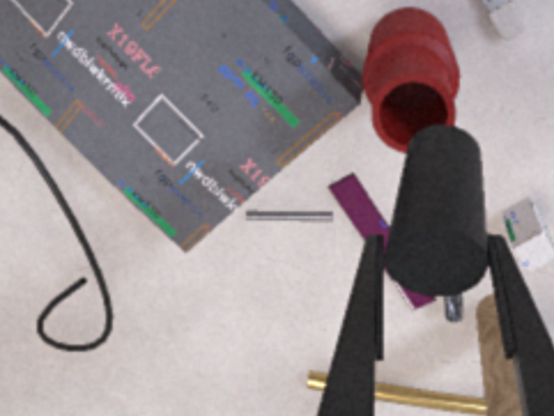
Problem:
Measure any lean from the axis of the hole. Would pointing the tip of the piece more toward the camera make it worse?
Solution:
Yes

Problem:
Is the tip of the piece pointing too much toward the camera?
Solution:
Yes

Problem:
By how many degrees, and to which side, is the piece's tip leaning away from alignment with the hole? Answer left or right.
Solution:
7 degrees, right

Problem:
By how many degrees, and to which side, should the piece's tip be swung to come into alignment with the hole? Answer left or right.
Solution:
7 degrees, left

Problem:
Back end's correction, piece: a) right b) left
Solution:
a

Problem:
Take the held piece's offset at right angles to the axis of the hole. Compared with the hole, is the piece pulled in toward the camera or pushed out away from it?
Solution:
Pulled in

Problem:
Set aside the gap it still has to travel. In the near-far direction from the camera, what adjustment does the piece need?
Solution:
Move it farther from the camera.

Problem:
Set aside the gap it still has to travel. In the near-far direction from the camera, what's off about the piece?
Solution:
It's too near the camera.

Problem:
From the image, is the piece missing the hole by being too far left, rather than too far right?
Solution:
No

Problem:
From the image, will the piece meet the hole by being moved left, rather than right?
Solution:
Yes
